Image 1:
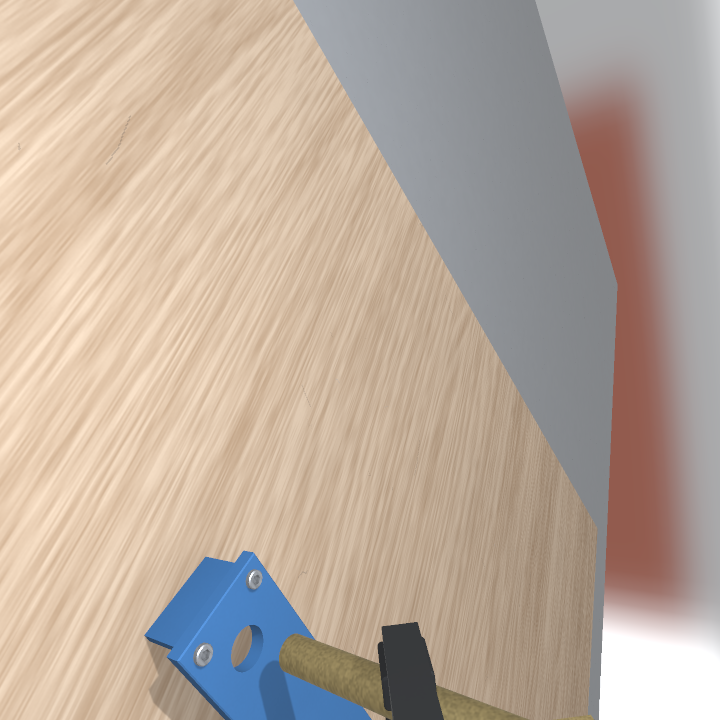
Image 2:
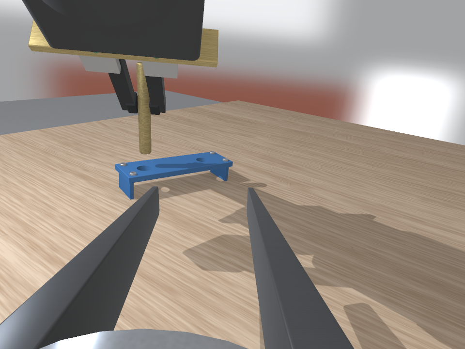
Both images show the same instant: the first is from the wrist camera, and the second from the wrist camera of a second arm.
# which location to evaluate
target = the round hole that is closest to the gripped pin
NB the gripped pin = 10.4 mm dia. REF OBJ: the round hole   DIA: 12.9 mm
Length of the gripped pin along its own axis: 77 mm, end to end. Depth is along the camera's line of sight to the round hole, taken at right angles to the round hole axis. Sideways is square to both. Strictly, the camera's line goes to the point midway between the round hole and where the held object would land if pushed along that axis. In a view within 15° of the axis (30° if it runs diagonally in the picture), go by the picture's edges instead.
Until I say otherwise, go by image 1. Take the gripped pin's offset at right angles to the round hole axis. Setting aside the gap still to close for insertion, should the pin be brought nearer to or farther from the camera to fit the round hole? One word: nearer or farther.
nearer
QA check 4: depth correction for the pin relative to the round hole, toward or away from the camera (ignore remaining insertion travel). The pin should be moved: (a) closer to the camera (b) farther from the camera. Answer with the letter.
a
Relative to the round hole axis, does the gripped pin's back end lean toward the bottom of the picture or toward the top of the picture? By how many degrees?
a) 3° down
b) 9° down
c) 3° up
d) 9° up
a
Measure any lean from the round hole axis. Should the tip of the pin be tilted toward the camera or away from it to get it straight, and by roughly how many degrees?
Toward the camera, 4°
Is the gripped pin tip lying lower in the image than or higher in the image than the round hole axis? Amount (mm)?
Higher, 2.6 mm
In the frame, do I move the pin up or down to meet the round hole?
down
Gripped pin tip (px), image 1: (290, 652)
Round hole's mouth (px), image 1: (247, 648)
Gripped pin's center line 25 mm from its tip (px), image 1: (354, 678)
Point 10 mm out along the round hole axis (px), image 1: (271, 656)
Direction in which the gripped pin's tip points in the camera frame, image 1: [-0.76, 0.09, 0.65]
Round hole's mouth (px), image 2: (144, 168)
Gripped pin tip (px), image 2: (145, 152)
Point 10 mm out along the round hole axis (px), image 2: (144, 157)
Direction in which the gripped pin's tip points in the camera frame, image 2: [-0.09, 0.89, 0.44]
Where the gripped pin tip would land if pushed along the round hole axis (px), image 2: (145, 166)
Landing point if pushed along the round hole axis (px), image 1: (259, 641)
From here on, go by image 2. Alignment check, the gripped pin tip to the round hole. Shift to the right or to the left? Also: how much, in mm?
Left, 1.1 mm
